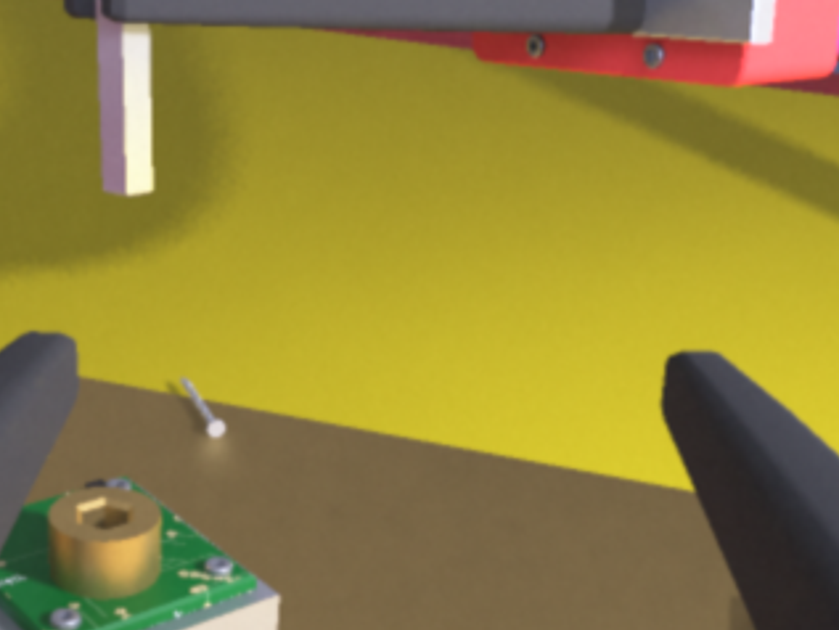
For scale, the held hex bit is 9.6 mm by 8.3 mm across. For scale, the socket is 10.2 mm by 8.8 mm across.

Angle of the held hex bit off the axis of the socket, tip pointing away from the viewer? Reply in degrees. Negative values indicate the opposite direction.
-1

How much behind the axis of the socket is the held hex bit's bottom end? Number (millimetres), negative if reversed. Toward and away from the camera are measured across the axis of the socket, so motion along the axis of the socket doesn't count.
2.8

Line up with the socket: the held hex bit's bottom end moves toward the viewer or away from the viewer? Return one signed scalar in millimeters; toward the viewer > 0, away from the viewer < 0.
2.8

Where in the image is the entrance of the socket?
x=105, y=513

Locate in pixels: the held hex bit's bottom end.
x=127, y=189

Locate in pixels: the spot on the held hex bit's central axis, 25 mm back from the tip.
x=123, y=42

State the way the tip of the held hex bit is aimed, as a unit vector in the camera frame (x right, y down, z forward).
[-0.04, 0.90, 0.43]

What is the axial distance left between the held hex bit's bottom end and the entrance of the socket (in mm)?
63.4 mm

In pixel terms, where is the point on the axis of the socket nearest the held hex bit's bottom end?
x=105, y=193

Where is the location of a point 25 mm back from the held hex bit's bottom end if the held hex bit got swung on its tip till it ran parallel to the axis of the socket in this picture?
x=129, y=43

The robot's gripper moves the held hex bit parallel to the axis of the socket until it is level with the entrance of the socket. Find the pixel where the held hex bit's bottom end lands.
x=124, y=506
